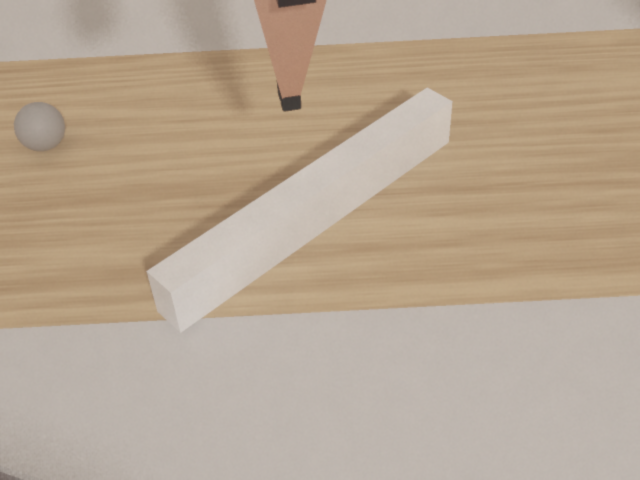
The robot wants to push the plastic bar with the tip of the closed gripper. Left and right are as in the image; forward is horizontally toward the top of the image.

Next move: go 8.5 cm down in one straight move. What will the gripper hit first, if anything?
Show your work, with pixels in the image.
Path of the gripper's tip: [289, 101] to [299, 228]
Height above the table: 10.2 cm to 1.6 cm
After 7.0 cm, a finger hits the plastic bar at [290, 210].
Answer: The plastic bar
